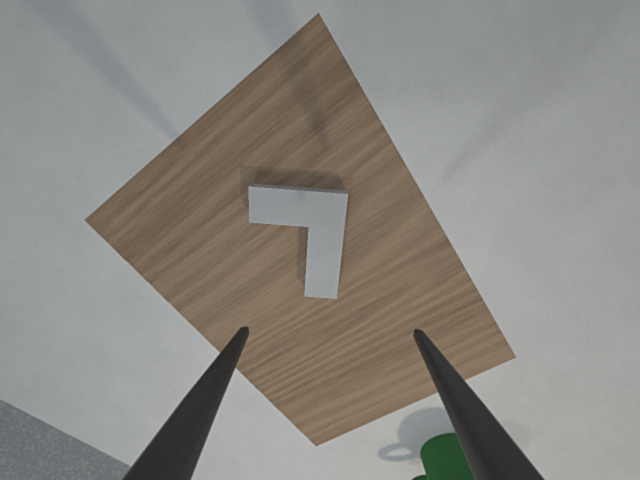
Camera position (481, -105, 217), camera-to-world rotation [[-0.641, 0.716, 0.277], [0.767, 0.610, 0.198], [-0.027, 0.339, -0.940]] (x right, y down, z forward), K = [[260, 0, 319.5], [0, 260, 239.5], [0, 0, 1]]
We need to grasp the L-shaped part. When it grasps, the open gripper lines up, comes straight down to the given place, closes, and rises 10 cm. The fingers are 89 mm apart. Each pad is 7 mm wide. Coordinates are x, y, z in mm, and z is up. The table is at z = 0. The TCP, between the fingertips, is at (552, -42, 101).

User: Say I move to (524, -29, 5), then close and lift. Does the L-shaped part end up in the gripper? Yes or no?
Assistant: No

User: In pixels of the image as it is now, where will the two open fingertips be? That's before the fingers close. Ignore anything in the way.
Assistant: (310, 245) and (413, 246)
